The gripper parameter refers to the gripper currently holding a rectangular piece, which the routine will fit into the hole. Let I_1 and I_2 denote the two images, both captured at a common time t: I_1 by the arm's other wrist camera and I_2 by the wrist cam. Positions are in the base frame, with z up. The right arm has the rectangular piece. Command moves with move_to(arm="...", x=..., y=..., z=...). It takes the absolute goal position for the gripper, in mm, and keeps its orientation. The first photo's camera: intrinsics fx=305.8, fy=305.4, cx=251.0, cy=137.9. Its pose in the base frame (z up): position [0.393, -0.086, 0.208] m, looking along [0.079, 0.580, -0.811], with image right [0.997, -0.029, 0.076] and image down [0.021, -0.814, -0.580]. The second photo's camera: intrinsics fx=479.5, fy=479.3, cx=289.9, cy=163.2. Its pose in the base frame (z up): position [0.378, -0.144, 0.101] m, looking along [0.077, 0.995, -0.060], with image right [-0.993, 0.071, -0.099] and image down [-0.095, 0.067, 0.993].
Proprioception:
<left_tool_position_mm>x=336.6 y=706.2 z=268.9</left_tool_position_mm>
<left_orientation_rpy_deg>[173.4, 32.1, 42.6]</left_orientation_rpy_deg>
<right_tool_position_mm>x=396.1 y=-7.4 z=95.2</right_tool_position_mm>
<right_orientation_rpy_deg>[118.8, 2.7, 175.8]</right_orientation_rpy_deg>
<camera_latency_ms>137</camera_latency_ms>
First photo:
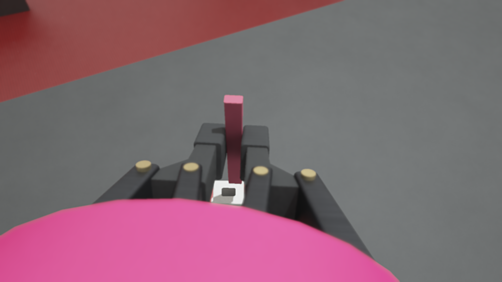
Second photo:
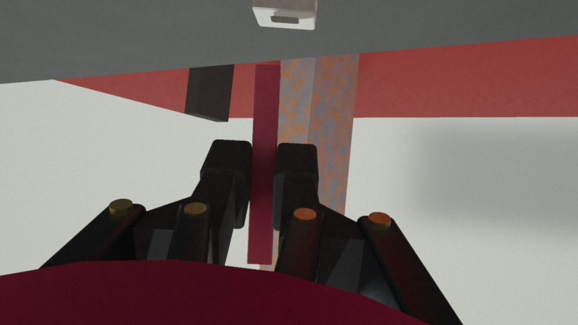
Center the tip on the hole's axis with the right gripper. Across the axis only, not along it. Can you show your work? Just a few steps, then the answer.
Now at x=396.1 y=-7.4 z=95.2
Move by x=-3.3 y=0.0 z=0.0
x: 396.1 - 3.3 = 392.8
y: -7.4 + 0.0 = -7.4
z: 95.2 + 0.0 = 95.2
Answer: move_to(arm="right", x=392.8, y=-7.4, z=95.2)
